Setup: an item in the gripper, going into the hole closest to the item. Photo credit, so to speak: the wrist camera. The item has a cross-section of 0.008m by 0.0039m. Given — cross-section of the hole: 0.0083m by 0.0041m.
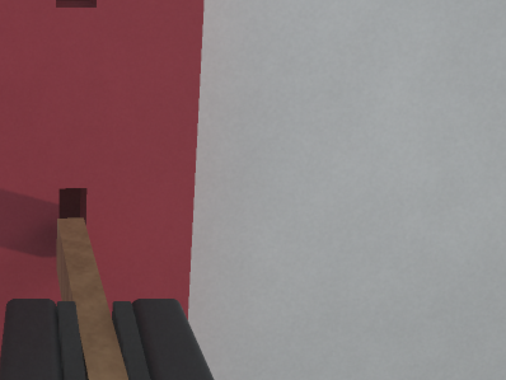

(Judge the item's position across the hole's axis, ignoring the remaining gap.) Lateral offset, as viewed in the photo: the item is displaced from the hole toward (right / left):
Left

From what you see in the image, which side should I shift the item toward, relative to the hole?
The right

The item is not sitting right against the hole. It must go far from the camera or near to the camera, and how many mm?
Near to the camera, by 3 mm.
